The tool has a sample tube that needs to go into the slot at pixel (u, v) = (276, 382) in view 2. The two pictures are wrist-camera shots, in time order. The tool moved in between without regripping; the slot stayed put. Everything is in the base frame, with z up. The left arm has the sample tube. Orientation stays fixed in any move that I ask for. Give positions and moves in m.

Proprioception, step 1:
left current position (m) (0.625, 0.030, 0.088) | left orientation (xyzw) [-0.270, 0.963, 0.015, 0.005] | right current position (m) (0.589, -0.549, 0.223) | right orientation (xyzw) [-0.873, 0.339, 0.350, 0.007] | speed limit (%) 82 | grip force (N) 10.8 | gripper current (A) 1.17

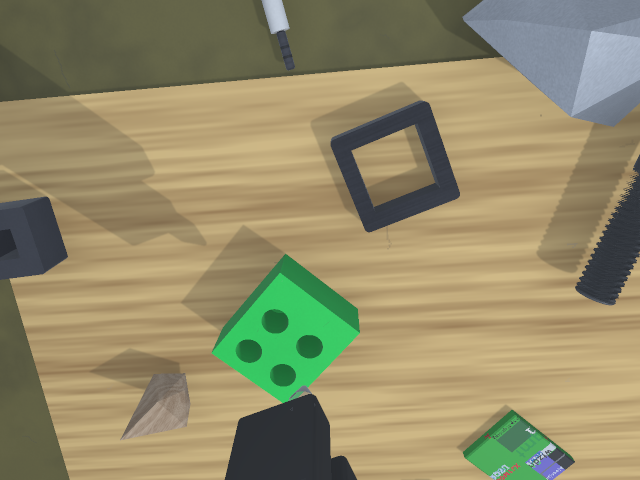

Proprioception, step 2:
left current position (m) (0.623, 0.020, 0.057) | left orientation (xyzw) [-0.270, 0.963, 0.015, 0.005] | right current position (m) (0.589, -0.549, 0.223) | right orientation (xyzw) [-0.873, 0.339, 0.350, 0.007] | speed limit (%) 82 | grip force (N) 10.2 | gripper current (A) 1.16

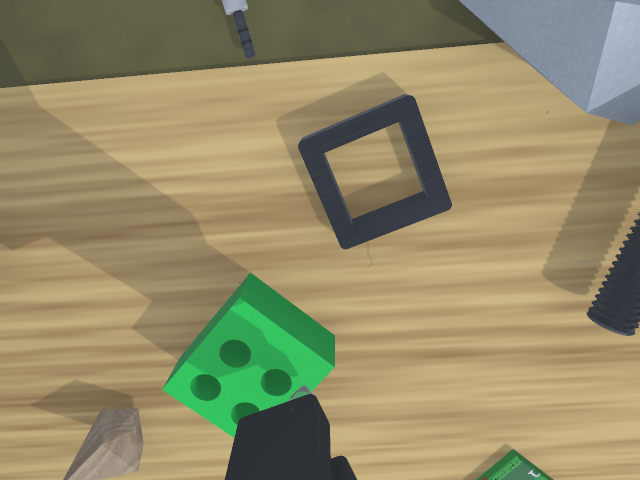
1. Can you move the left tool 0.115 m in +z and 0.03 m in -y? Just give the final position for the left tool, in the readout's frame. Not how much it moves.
(0.623, -0.010, 0.172)
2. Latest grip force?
10.2 N
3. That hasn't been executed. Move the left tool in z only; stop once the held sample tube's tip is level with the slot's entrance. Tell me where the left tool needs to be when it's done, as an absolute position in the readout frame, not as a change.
(0.623, 0.020, 0.052)
